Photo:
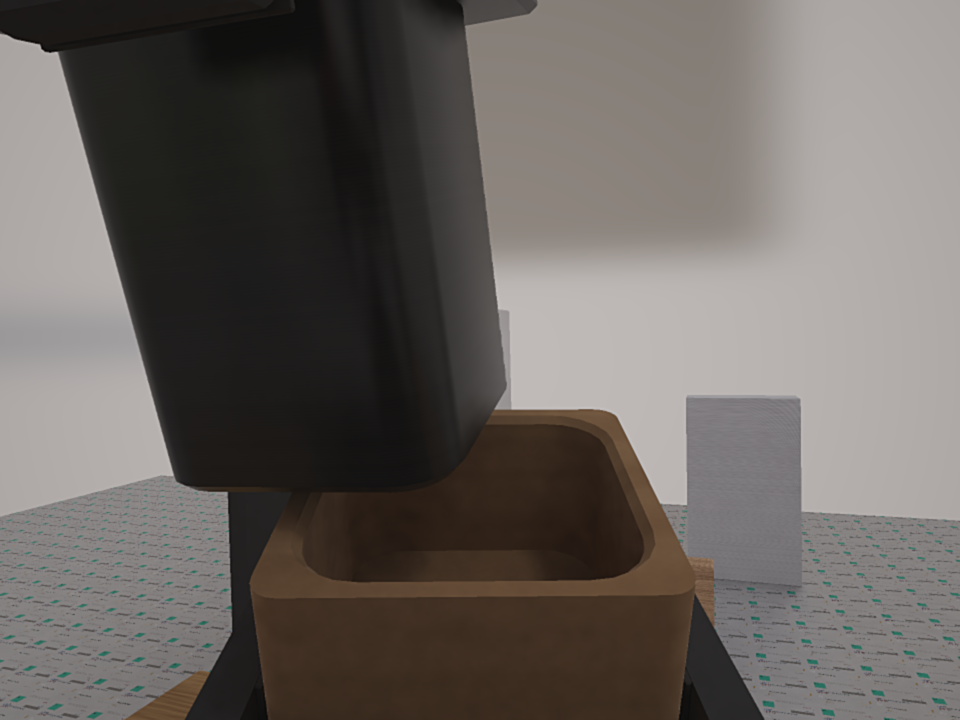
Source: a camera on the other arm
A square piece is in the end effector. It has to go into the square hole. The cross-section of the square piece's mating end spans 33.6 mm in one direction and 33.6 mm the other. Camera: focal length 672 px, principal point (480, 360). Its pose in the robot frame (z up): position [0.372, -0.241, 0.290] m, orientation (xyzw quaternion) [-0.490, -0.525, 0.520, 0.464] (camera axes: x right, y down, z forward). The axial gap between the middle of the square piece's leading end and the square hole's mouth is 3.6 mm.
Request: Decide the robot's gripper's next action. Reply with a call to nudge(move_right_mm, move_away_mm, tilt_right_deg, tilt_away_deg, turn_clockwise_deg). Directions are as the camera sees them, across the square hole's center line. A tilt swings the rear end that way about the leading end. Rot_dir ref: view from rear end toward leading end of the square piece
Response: nudge(13.6, -7.1, 7, -4, -14)
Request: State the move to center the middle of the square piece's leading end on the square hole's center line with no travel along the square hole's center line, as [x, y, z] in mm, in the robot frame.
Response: [4.0, 14.6, -2.0]
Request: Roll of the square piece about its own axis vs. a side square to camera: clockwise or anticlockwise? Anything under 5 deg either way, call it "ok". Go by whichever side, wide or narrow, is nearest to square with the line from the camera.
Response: Clockwise
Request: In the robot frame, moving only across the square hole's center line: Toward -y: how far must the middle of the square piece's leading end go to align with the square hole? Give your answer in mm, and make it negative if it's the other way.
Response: -14.6
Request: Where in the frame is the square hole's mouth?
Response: (473, 480)
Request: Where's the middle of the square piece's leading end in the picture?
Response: (358, 431)
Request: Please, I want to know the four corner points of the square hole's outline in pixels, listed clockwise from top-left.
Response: (349, 419), (596, 417), (661, 573), (284, 576)
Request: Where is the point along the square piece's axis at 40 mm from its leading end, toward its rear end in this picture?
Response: (293, 86)
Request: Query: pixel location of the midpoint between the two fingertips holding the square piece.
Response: (297, 73)
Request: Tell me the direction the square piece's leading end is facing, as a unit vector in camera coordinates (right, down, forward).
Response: [0.12, 0.95, 0.28]
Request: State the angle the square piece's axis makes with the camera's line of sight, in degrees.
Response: 69.6 deg
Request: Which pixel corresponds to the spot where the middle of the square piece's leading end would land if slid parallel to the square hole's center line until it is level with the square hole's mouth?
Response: (359, 457)
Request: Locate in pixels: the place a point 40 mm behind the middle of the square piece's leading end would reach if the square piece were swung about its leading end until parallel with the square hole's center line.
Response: (334, 81)
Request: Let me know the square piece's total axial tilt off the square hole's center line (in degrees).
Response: 7.6 deg
